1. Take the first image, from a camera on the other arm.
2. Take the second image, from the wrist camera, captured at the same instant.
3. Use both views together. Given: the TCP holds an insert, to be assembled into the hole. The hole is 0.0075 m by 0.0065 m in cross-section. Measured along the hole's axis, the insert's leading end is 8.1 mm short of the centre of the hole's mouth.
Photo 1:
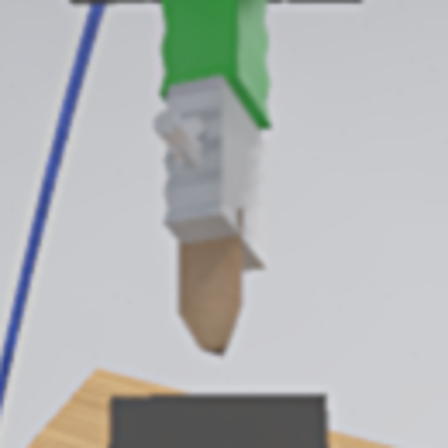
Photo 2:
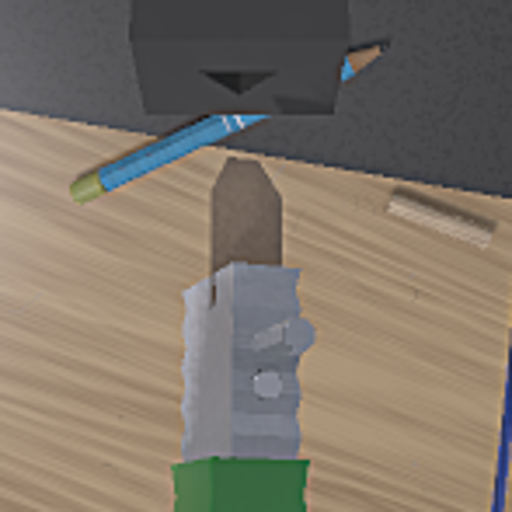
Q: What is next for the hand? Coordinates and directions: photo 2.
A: Roll the insert 20° counterclockwise, as seen from its back end. Then push it straight in.

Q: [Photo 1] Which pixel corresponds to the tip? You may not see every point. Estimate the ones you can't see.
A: [217, 351]

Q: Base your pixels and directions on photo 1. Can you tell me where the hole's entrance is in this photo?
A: [218, 429]

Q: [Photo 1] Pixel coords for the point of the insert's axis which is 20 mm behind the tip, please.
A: [216, 176]

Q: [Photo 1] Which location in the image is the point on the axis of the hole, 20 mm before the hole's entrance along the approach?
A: [218, 244]

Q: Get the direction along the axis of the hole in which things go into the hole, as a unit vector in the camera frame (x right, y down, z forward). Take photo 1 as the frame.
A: [0.01, 0.87, -0.49]

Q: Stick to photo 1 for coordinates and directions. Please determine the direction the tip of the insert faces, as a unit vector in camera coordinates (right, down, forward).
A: [0.01, 0.87, -0.49]

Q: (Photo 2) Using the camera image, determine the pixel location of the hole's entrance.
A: [239, 80]

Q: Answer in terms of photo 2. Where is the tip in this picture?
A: [239, 160]

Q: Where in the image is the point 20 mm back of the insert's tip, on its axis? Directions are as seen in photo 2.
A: [238, 370]

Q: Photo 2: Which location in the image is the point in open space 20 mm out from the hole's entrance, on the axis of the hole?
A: [238, 283]

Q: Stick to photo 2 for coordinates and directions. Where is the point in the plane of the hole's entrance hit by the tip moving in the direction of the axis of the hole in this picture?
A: [240, 80]

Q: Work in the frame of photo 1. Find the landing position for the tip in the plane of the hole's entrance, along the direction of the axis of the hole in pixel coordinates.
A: [217, 429]

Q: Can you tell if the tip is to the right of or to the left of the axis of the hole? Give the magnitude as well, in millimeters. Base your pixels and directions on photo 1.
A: 0 mm
